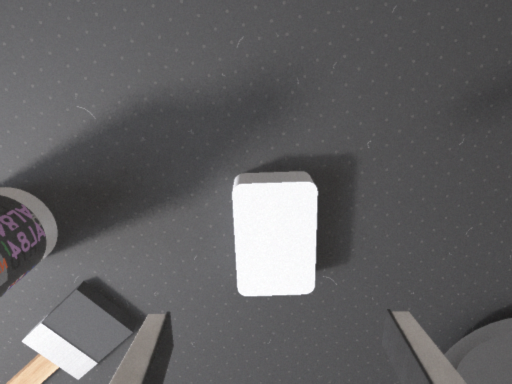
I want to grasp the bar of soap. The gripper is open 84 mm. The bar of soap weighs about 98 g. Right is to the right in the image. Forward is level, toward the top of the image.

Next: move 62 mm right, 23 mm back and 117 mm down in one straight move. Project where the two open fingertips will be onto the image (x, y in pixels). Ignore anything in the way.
(293, 241) and (405, 240)

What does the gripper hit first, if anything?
The bar of soap
